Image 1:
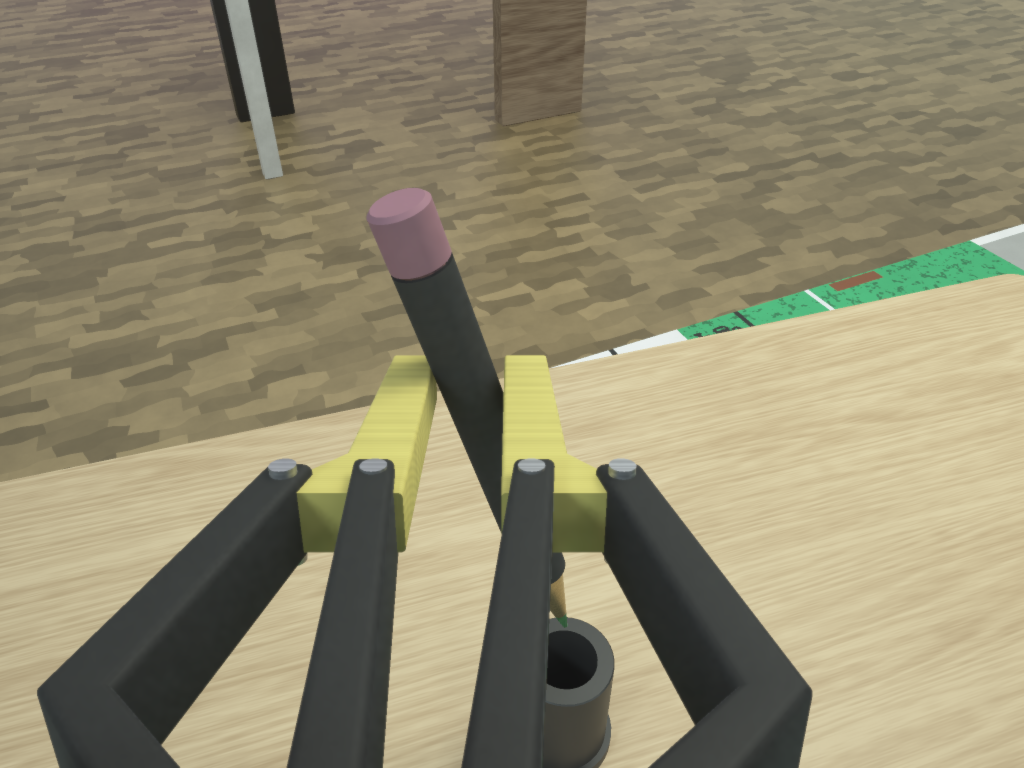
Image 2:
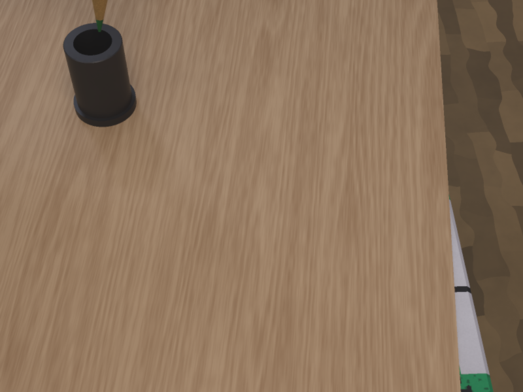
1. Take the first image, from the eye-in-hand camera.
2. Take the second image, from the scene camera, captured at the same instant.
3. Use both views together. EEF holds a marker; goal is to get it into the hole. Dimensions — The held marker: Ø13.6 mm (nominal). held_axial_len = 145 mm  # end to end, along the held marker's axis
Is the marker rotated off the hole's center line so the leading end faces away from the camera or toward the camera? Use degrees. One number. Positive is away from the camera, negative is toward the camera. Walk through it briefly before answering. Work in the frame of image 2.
If it were straight, the marker would be seen about 49° from end-on
It's seen about 61° from end-on
Its upper end leans 61 - 49 = 12° away from the camera, so its leading end points toward the camera
So: -12
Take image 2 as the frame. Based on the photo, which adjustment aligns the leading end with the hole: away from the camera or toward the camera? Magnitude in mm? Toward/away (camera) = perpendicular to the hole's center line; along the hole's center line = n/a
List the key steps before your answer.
Image 2: leading end at (99,31), hole at (92,42)
Image 1: leading end at (565,625), hole at (565,659)
Let g be the gap along the axis, d the offset away from image 2's camera, and s the offset to the right in image 2
s ≈ 4.5 mm
In image 2 it looks 4.6 mm out along the axis: 0.75 g + 0.66 d = 4.6
In image 1 it looks 9.5 mm out along the axis: 0.52 g - 0.59 d + 0.62 s = 9.5
Solving: g = 9.1 mm, d = -3.4 mm
So: away, 3.4 mm
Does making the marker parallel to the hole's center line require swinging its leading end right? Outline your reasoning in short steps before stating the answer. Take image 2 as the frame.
Leading end at (99,31)
10 mm back along its center line: (99,13)
If it were straight, that would be at (96,15)
The difference has a component of 3.7 px right
At about 2.04 px/mm, that's 3.7 / 2.04 = 1.8 mm
Its upper end leans asin(1.8 / 10) = 10° that way, so its leading end points left
So: yes
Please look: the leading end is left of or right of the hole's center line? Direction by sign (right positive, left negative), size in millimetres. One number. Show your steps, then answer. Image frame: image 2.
Leading end at (99,31), hole at (92,42)
Gap along the axis ≈ 9.2 mm
Pushed straight in, it lands at (102,44)
Its miss has a component of 8.8 px right
Scale that way ≈ 1.97 px/mm
Offset = 8.8 / 1.97 = 4.5 mm
So: 4.5
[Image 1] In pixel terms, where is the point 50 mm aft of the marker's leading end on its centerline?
(522,518)
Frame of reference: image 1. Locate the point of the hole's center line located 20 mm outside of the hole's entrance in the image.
(567,621)
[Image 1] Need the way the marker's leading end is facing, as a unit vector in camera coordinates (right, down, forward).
[0.27, 0.75, 0.60]
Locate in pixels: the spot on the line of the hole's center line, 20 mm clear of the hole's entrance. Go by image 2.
(86,11)
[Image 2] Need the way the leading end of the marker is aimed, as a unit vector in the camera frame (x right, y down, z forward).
[-0.13, 0.77, 0.63]
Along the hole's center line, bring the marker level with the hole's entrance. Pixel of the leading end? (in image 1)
(564,642)
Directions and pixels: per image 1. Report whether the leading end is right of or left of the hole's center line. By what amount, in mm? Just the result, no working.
left, 0.6 mm
